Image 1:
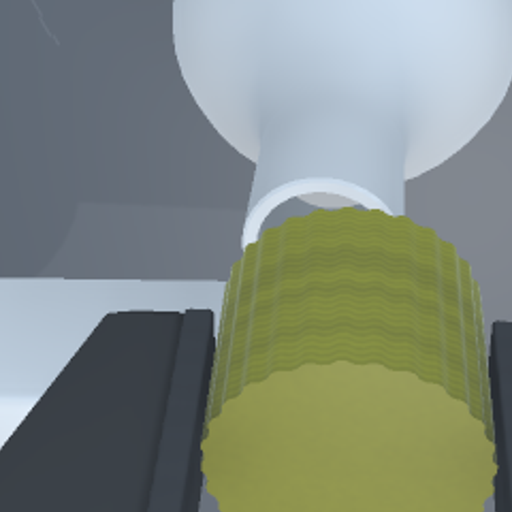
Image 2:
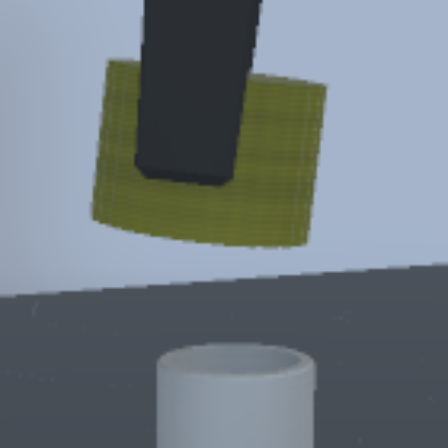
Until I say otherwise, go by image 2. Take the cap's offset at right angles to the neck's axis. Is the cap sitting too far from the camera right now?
Yes
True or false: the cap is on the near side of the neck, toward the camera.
False
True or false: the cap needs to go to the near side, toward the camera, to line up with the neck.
True
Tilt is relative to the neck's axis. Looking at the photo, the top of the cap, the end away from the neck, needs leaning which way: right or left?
left
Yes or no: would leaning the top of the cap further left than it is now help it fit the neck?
yes
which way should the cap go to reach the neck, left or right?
right
